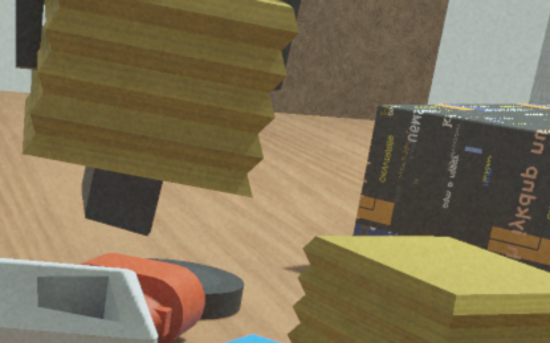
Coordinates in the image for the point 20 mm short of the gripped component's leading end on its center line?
[133, 119]

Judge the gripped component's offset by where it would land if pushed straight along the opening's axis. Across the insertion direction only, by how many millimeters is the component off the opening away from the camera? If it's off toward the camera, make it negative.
+8.6 mm

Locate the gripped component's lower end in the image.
[112, 210]

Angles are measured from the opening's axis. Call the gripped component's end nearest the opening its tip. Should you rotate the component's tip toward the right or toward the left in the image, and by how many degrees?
Toward the right, 6°

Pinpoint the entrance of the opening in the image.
[76, 294]

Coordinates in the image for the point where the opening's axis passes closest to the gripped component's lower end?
[84, 215]

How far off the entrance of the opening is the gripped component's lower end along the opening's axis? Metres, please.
0.0173 m

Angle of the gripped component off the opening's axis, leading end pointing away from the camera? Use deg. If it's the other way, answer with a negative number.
+4

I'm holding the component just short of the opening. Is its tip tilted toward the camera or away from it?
Away from the camera.
